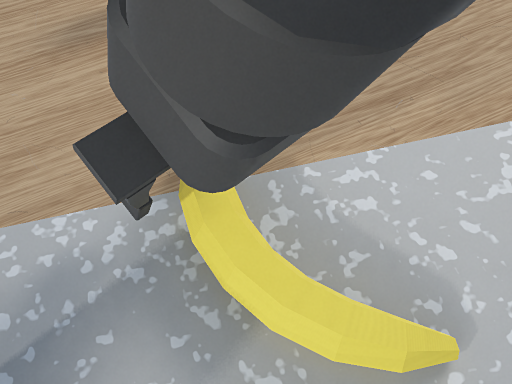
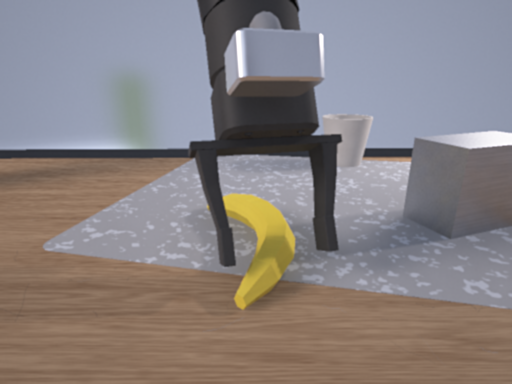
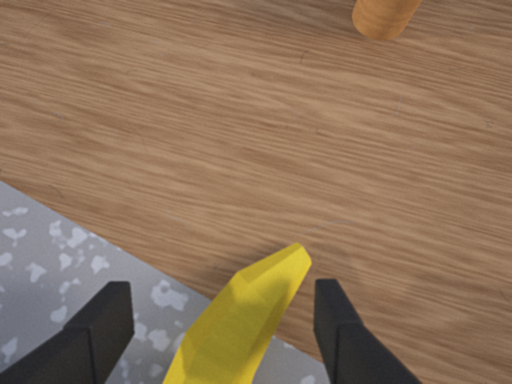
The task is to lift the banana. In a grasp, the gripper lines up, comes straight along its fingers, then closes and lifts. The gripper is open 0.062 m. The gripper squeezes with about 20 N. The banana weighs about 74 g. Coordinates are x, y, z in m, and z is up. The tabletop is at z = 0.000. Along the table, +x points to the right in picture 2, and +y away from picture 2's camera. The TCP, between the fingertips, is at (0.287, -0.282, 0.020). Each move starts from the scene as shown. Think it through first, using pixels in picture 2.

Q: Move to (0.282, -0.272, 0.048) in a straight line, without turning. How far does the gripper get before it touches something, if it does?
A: Path of the gripper's tip: (279, 257) to (272, 211)
Height above the table: 0.020 m to 0.048 m
Nothing is in the way.
Answer: All the way

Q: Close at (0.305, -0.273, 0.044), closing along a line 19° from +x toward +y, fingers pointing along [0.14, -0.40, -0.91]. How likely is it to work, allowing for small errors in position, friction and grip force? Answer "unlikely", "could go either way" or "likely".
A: Open fingertips: (263, 224) and (347, 212)
Their height above the table: 0.044 m
Way in: clear.
Between the pads: nothing. They close 0.021 m short of it.
Answer: unlikely

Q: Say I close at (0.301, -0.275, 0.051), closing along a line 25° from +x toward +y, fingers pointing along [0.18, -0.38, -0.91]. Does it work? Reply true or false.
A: Open fingertips: (258, 217) and (340, 202)
Their height above the table: 0.051 m
Way in: clear.
Between the pads: nothing. They close 0.030 m short of it.
Answer: false

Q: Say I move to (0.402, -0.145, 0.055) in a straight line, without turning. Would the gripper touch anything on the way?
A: Path of the gripper's tip: (279, 257) to (384, 157)
Height above the table: 0.020 m to 0.055 m
After 0.037 m, a finger hits the banana at (266, 233).
Answer: Yes

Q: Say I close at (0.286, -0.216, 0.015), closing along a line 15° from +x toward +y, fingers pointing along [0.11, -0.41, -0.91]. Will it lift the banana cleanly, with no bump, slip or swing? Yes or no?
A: Open fingertips: (237, 226) and (306, 218)
Their height above the table: 0.015 m
Way in: clear.
The fingers overlap it by 0.016 m from their tips.
Width at the pads: 0.028 m
Once gripped, the pads press on it about 10° from head-on.
Weight: about 74 g
Center of mass: (259, 228)
The pads can hold that.
Answer: Yes

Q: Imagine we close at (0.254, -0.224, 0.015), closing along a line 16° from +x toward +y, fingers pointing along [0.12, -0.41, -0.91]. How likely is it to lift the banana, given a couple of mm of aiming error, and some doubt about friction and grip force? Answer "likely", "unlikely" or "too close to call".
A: Open fingertips: (197, 231) and (270, 222)
Their height above the table: 0.015 m
Way in: a finger hits the banana at (266, 205).
Answer: unlikely
